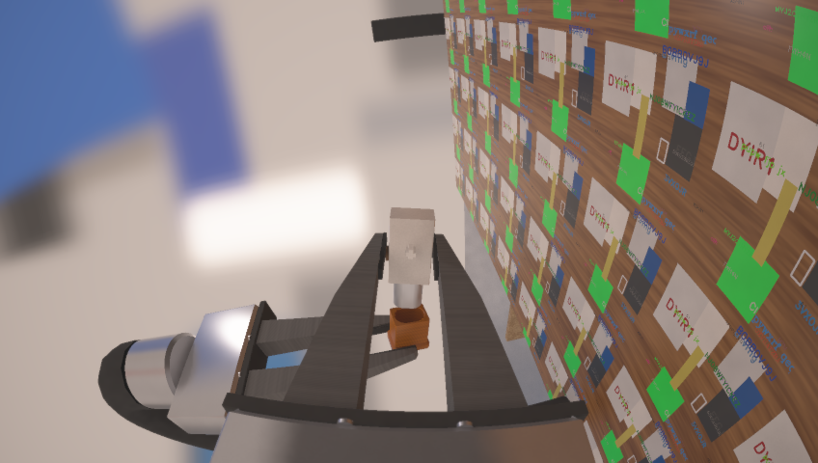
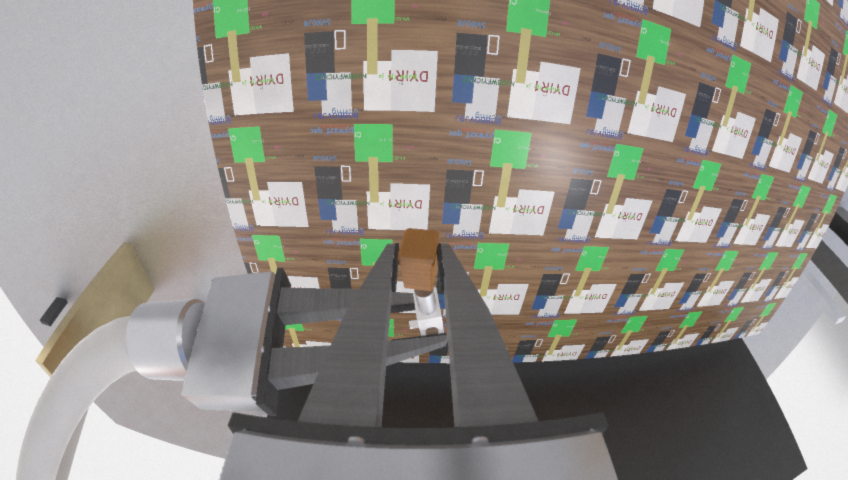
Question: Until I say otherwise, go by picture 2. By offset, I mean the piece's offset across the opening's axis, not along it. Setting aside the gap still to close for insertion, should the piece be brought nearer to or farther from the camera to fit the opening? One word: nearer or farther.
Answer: farther
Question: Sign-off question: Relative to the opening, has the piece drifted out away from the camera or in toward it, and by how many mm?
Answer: In toward the camera, 1.8 mm
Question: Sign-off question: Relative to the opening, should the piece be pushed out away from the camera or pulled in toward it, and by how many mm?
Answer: Out away from the camera, 1.8 mm
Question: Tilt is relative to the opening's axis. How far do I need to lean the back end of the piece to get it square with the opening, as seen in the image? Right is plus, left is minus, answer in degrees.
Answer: -5°
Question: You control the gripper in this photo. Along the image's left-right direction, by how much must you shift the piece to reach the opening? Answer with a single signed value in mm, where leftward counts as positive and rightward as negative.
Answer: +1.0 mm
